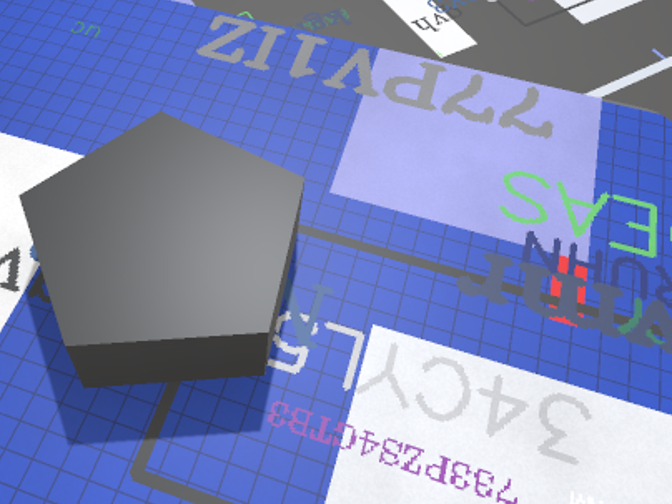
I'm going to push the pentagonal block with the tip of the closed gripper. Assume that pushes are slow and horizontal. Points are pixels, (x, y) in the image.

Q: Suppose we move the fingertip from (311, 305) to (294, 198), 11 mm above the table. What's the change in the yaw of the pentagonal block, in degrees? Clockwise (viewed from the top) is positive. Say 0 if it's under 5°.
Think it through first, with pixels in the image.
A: In the image, it goes mostly up.
The center of mass is at (167, 251). Projected to the push's height, it's at (168, 255).
The push's line passes right of the center of mass.
Pushing up, right of the center of mass, turns it counterclockwise.
Answer: -9
